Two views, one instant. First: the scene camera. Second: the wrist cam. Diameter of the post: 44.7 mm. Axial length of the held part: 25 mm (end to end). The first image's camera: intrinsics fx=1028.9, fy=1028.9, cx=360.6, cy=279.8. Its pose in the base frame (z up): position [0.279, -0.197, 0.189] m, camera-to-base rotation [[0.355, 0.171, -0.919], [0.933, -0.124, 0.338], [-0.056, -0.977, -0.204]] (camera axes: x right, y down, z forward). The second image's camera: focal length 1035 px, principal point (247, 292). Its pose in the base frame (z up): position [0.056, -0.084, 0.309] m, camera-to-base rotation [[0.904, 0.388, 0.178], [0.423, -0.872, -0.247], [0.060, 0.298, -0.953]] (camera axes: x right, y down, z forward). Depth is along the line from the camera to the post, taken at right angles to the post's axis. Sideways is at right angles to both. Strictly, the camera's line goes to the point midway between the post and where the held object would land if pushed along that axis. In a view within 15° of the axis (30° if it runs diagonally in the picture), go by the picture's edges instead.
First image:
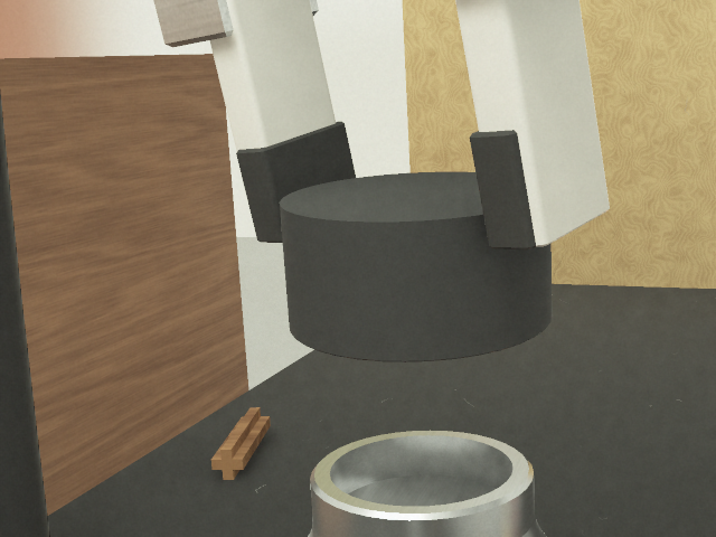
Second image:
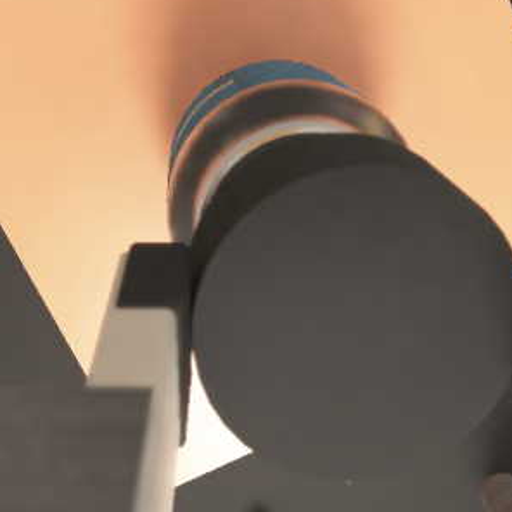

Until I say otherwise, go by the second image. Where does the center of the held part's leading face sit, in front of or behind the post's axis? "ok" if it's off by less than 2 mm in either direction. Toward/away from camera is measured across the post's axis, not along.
ok
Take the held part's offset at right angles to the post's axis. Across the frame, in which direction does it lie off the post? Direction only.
right
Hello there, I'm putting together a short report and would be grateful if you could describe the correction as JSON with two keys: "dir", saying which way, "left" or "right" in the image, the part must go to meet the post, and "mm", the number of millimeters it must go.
{"dir": "left", "mm": 0.9}
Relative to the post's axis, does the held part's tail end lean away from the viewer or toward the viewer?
away
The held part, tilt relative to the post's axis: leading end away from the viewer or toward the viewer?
toward
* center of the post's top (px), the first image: (420, 467)
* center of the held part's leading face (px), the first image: (419, 318)
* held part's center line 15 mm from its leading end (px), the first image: (416, 243)
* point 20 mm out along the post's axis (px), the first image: (416, 372)
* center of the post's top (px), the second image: (308, 239)
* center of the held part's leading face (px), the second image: (333, 278)
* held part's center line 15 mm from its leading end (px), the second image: (349, 308)
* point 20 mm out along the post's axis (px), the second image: (321, 266)
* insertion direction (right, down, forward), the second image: [-0.06, -0.30, 0.95]
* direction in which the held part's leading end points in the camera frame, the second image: [-0.09, -0.34, 0.94]
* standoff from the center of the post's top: 30.8 mm
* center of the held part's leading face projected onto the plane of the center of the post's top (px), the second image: (311, 234)
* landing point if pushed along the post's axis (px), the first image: (426, 466)
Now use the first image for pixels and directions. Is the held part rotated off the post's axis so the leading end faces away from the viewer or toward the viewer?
away
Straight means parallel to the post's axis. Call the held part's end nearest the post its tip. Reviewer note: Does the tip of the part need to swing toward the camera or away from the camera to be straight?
The tip needs to swing 3° toward the camera.
